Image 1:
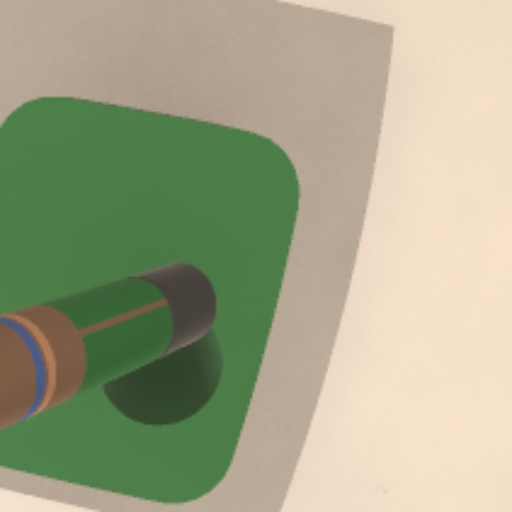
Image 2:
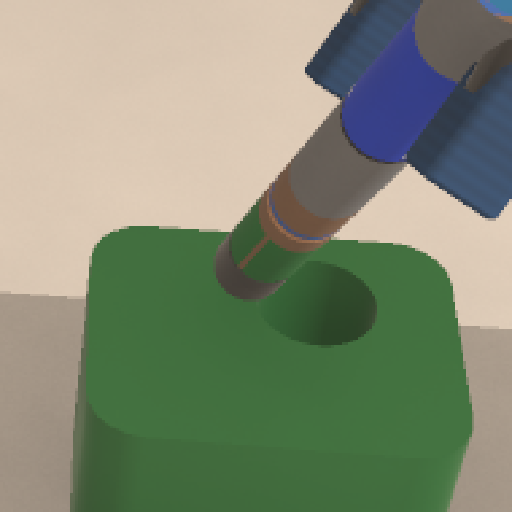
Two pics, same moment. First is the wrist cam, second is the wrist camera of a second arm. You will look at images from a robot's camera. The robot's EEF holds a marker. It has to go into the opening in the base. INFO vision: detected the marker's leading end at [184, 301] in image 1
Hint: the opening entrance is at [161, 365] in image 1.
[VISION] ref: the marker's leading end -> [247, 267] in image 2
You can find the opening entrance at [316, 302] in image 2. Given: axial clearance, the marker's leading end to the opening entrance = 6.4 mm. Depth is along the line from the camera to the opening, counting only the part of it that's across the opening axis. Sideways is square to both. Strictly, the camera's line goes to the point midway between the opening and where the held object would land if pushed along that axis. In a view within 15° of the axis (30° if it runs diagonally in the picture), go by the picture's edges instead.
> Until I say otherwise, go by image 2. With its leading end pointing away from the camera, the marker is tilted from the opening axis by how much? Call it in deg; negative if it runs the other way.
31
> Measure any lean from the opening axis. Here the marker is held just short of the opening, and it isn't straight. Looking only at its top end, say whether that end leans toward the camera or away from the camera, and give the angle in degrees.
Toward the camera, 31°
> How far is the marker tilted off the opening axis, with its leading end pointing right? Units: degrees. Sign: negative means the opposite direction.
-10
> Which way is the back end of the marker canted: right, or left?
It's canted right.
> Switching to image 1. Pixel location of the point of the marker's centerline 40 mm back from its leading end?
[6, 369]
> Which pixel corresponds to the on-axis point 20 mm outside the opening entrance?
[168, 412]
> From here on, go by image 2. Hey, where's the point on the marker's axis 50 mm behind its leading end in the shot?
[327, 182]
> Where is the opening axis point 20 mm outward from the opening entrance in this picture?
[335, 210]
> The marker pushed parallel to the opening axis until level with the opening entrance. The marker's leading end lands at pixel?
[242, 296]
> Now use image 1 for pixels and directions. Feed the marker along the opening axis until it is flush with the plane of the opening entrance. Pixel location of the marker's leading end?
[180, 291]
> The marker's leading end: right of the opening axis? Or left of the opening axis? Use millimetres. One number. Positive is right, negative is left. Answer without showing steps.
5.6
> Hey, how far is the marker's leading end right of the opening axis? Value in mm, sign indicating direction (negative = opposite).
5.6
